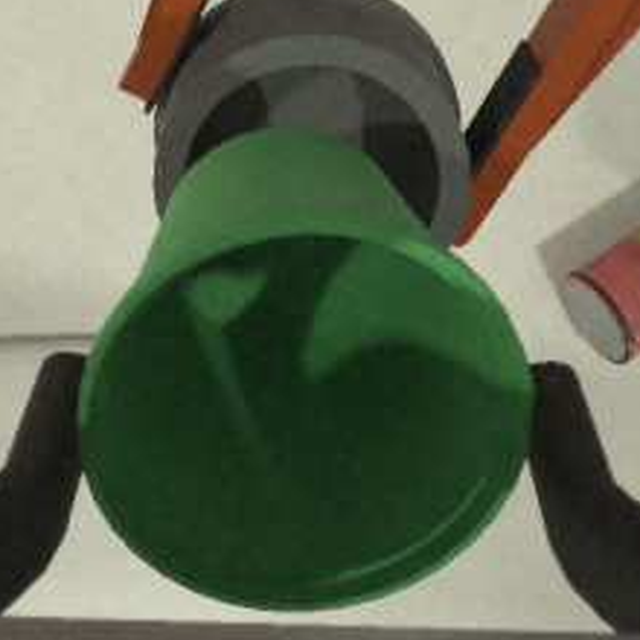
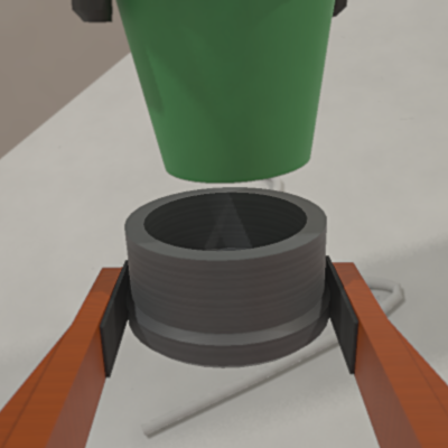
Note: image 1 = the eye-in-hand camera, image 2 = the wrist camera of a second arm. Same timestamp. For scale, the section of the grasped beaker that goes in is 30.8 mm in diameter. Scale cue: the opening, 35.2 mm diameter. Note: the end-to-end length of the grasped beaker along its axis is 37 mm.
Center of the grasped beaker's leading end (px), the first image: [283, 238]
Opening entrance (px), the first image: [311, 185]
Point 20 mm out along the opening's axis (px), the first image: [318, 260]
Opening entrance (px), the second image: [224, 218]
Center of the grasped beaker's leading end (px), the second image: [237, 159]
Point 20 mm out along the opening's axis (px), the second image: [221, 124]
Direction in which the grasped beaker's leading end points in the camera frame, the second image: [0.09, 0.89, 0.45]
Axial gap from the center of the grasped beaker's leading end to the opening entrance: 12 mm
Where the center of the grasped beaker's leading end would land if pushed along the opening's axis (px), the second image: [238, 212]
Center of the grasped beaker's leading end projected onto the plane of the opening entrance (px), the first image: [281, 195]
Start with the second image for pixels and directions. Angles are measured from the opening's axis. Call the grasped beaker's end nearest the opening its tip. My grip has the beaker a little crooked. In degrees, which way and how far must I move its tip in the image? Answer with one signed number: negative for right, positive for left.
3°
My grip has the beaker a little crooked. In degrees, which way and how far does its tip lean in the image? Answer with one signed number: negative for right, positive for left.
-3°
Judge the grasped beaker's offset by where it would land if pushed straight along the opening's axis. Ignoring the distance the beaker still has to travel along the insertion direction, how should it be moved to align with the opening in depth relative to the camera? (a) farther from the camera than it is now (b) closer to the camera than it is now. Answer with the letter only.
b
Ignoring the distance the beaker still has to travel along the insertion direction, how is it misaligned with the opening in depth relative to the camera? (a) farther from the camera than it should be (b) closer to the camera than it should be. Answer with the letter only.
a
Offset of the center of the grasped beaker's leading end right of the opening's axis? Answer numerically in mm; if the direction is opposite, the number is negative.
+3
